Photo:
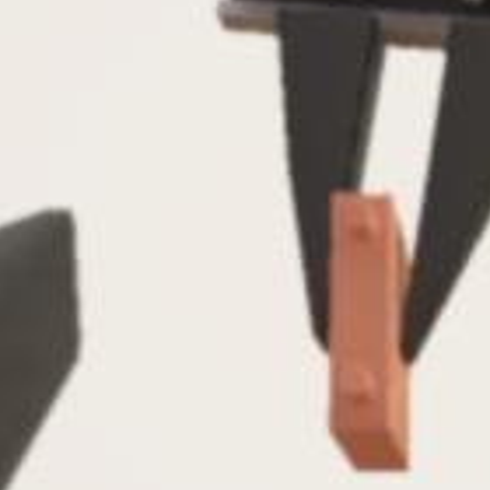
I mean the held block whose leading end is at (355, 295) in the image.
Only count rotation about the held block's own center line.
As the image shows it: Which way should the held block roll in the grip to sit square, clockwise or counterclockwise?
clockwise

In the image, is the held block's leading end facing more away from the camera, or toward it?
toward

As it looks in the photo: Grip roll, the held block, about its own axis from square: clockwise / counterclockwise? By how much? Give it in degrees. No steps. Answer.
8.8° counterclockwise

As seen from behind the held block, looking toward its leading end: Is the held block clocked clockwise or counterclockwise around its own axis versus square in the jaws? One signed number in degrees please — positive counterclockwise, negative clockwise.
-8.8
